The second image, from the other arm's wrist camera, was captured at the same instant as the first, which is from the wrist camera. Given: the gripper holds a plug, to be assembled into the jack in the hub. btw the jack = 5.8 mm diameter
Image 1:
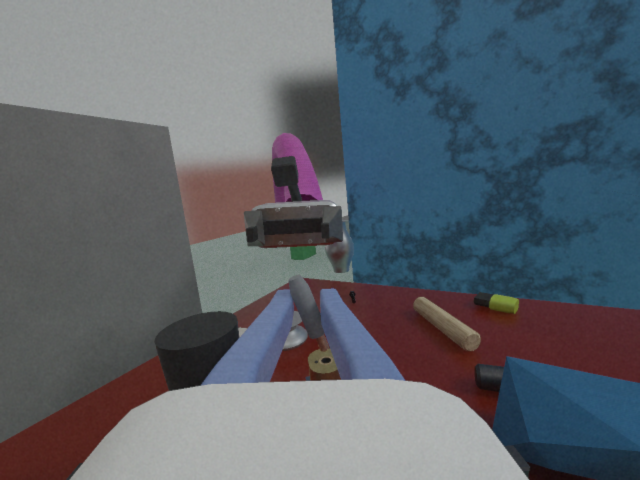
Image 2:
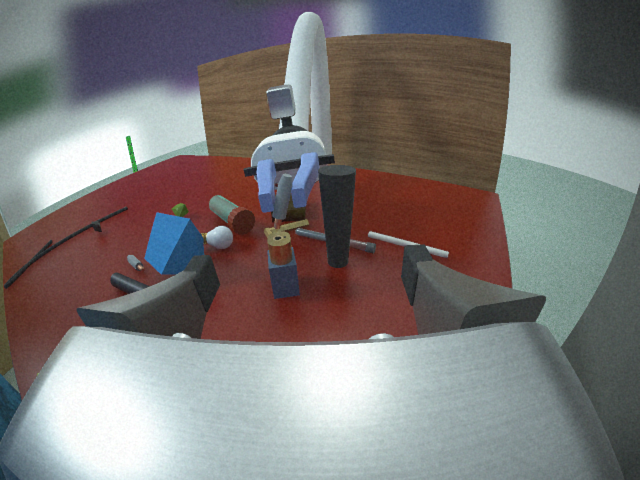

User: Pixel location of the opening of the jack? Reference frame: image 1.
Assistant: (326, 360)
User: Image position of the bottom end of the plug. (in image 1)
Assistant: (325, 349)
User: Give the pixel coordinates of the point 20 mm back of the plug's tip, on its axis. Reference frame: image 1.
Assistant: (312, 318)
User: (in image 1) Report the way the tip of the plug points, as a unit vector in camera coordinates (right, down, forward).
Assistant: [0.37, 0.92, 0.17]
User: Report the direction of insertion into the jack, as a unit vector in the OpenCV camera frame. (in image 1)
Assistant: [0.10, 0.98, 0.18]
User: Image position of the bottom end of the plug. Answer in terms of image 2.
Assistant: (276, 228)
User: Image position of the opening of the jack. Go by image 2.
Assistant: (277, 238)
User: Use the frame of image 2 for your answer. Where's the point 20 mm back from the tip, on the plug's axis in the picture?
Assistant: (281, 206)
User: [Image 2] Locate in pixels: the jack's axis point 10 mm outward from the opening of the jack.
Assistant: (276, 227)
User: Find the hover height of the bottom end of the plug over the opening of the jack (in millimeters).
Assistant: 8.1
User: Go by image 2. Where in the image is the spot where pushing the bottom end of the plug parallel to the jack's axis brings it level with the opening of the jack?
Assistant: (277, 236)
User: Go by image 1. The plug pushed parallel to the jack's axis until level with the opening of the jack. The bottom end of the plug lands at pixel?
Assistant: (326, 362)
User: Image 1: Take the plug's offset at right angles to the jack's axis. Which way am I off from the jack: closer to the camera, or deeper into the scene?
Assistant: Closer to the camera.
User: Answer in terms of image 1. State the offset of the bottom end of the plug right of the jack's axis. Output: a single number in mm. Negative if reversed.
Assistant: 0.1
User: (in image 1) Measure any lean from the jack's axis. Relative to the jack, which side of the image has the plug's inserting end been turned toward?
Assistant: Right
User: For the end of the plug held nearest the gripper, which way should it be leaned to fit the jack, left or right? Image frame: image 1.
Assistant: right
